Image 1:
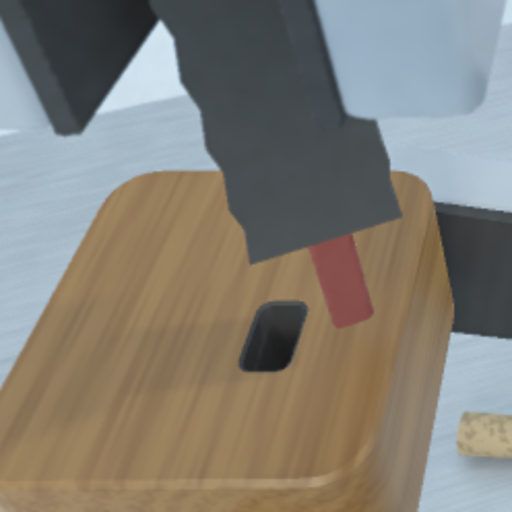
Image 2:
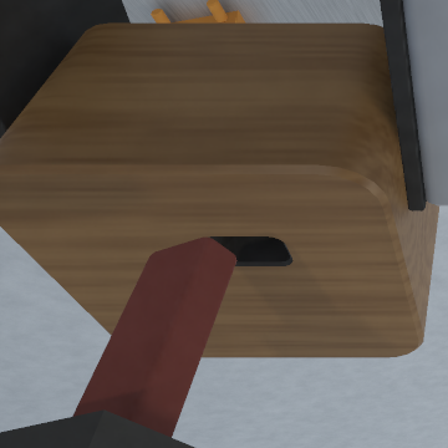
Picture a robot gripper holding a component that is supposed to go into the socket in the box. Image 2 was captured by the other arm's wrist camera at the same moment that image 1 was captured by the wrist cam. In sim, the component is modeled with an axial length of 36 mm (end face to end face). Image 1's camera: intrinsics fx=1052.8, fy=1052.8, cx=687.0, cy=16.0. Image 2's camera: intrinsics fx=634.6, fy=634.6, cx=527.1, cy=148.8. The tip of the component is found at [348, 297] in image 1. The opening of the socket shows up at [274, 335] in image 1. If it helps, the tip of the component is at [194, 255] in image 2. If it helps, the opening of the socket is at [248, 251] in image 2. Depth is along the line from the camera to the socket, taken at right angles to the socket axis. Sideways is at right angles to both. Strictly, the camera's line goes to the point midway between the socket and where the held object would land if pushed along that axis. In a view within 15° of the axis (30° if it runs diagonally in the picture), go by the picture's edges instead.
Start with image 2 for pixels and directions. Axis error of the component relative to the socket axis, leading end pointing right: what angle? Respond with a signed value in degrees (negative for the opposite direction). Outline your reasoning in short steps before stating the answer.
Leading end at [194, 255]
10 mm back along its center line: [130, 406]
If it were straight, that would be at [130, 406]
The difference has a component of 0.0 px left
At about 19.86 px/mm, that's 0.0 / 19.86 = 0.0 mm
Its back end leans asin(0.0 / 10) = 0° that way
Answer: 0
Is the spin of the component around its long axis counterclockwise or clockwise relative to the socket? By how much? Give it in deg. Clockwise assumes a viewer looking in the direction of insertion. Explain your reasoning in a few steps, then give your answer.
Across its leading end, its midline runs from [177, 244] to [211, 267]
Matched to the socket, that would run from [185, 243] to [203, 268]
So it's rolled about 24° counterclockwise
Answer: 24 deg counterclockwise
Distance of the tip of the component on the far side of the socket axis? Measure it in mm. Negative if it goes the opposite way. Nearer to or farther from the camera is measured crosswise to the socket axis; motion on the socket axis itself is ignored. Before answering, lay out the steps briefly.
Image 2: leading end at [194, 255], socket at [248, 251]
Image 1: leading end at [348, 297], socket at [274, 335]
Let g be the gap along the axis, d the offset away from image 2's camera, and s the offset to the right in image 2
s ≈ -3.3 mm
In image 2 it looks 1.1 mm out along the axis: 0.86 g + 0.51 d + 0.02 s = 1.1
In image 1 it looks 5.7 mm across the axis (right is positive): -0.48 d - 0.88 s = 5.7
Solving: g = 4.8 mm, d = -5.8 mm
Answer: -5.8
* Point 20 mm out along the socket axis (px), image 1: [205, 158]
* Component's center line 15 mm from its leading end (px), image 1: [307, 160]
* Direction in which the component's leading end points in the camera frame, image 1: [-0.02, 0.78, 0.62]
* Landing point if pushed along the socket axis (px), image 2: [218, 199]
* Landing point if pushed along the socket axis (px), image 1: [359, 335]
